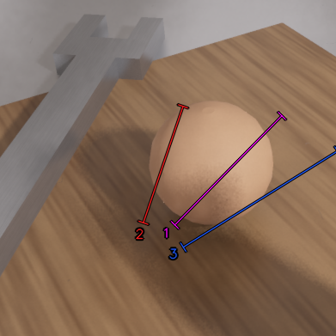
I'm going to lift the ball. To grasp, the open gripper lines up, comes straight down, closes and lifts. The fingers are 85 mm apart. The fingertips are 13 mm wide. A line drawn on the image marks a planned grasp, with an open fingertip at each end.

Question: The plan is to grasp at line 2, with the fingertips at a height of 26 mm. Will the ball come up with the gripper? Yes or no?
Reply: No
